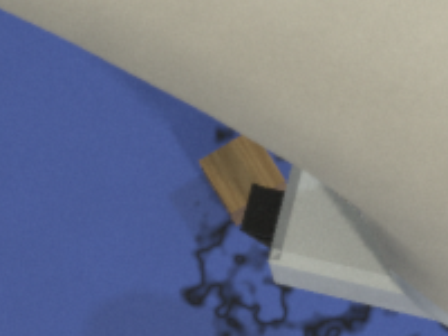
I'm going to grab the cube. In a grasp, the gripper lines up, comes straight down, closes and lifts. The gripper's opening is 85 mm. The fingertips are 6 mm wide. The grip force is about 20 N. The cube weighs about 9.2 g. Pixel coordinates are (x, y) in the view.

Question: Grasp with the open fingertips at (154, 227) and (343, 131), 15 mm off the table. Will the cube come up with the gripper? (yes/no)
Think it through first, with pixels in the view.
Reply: Way in: clear.
The fingers overlap it by 10 mm from their tips.
Width at the pads: 24 mm
Once gripped, the pads press on it head-on.
Weight: about 9.2 g
Center of mass: (244, 178), 2 mm horizontally from the middle of where it's gripped
The pads can hold that.
Answer: yes
